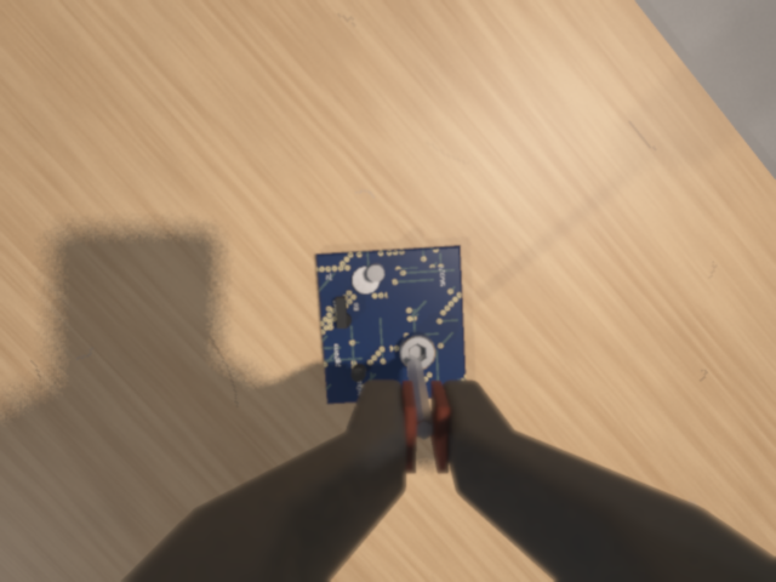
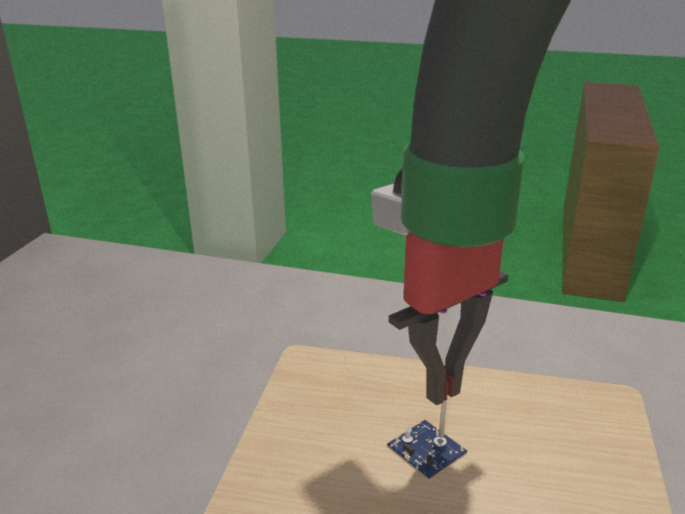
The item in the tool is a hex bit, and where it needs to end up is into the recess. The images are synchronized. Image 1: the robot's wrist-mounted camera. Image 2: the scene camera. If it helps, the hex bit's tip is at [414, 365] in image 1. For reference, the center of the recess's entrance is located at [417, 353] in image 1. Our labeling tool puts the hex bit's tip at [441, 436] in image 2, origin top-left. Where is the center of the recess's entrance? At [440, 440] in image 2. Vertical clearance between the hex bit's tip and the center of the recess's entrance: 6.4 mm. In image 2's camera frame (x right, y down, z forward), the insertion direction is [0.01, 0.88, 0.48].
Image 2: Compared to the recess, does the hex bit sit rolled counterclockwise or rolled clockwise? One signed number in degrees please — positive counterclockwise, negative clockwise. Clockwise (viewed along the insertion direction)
-3
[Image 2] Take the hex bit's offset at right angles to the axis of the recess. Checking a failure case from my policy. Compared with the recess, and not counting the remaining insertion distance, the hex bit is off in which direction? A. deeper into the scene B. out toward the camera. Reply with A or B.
B
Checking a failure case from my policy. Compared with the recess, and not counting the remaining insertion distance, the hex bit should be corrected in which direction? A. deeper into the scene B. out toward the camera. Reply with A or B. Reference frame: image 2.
A
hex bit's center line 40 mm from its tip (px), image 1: [422, 419]
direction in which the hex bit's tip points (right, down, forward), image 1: [0.01, -0.14, 0.99]
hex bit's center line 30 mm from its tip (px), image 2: [443, 404]
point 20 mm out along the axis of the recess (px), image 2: [441, 419]
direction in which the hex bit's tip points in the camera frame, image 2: [0.01, 0.88, 0.48]
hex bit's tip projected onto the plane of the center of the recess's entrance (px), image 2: [440, 443]
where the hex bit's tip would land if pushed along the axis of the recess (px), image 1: [413, 359]
